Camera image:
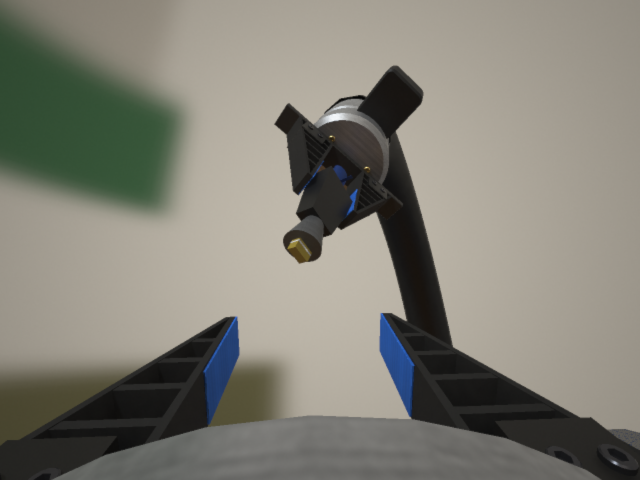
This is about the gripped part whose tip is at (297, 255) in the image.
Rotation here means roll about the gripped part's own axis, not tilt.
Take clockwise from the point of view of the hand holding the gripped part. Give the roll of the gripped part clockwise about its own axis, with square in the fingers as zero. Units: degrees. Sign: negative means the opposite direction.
-21
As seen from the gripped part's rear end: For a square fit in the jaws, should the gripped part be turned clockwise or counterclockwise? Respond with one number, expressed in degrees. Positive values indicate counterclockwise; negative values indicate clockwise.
-21
